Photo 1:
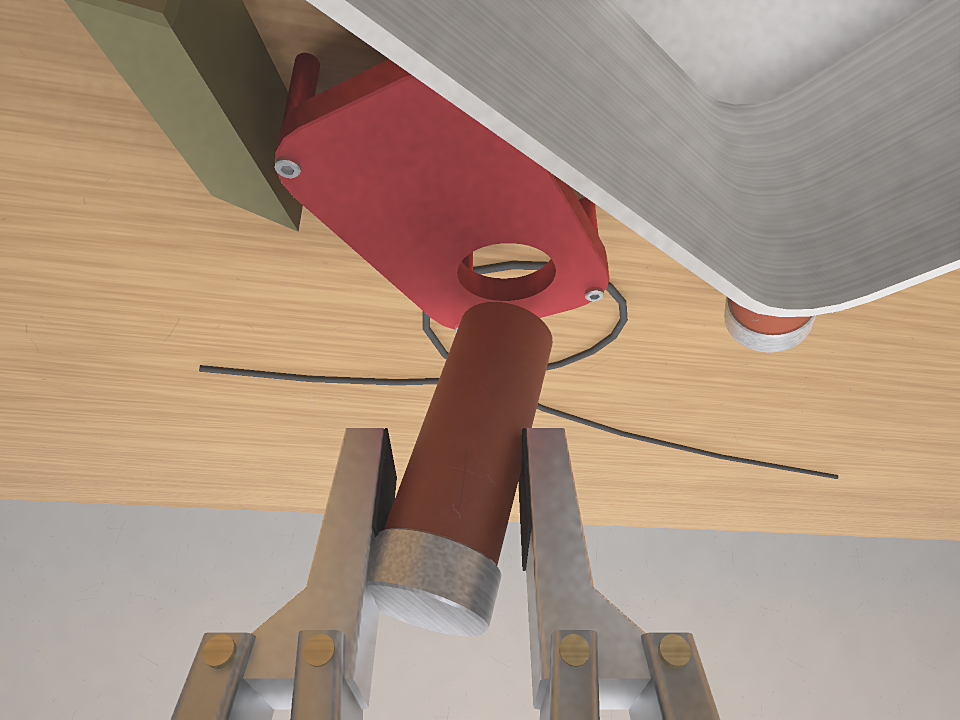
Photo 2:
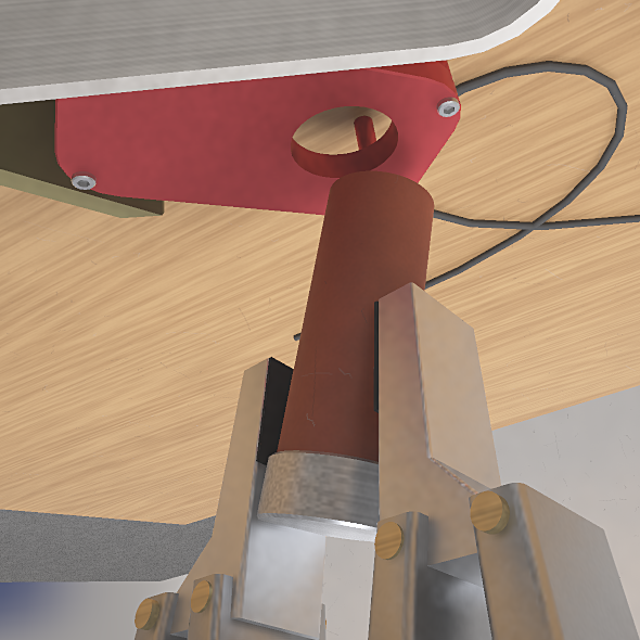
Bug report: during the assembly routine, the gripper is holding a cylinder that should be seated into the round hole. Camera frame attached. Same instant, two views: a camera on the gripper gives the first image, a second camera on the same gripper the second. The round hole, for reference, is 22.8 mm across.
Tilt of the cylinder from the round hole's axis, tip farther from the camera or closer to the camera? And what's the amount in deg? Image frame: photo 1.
farther, 9.6°
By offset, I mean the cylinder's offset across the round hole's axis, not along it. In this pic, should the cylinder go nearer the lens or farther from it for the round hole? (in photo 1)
Nearer
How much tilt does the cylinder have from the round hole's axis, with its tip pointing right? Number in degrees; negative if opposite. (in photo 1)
14.5
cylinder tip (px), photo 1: [506, 334]
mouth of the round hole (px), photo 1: [506, 274]
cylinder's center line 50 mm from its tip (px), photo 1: [444, 532]
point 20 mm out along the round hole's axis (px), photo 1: [508, 350]
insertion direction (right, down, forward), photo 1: [0.00, -0.89, 0.46]
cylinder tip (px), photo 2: [381, 201]
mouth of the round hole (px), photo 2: [344, 144]
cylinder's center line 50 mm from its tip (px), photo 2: [343, 439]
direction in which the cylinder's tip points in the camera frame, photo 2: [0.13, -0.88, 0.46]
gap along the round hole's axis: 11 mm
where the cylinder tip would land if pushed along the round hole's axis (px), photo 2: [373, 161]
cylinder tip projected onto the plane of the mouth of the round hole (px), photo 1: [505, 296]
